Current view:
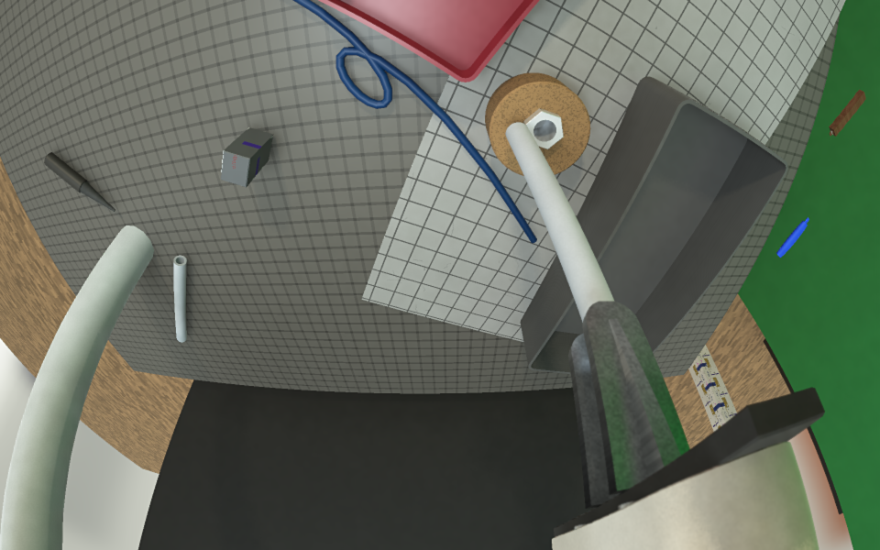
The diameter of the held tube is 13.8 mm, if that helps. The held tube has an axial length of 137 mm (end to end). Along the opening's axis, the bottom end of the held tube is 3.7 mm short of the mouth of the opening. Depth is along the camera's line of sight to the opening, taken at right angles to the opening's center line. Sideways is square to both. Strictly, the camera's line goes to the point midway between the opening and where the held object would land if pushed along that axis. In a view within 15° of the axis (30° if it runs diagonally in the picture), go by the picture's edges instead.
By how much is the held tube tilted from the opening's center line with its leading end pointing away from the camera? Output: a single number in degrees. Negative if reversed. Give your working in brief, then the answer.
Leading end at [517, 132]
50 mm back along its center line: [543, 184]
If it were straight, that would be at [535, 169]
The difference has a component of 17.8 px away from the camera
At about 1.82 px/mm, that's 17.8 / 1.82 = 9.8 mm
Its back end leans asin(9.8 / 50) = 11° that way, so its leading end points towards the camera
Answer: -11
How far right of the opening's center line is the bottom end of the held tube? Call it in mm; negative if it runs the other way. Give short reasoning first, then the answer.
Leading end at [517, 132], opening at [545, 130]
Gap along the axis ≈ 3.7 mm
Pushed straight in, it lands at [516, 130]
Its miss has a component of 24.7 px left
Scale that way ≈ 1.66 px/mm
Offset = 24.7 / 1.66 = 14.9 mm
Answer: -14.9
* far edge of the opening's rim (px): [550, 140]
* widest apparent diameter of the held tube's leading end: 23 px
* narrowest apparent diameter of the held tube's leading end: 19 px
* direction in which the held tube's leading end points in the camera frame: [-0.11, -0.77, 0.63]
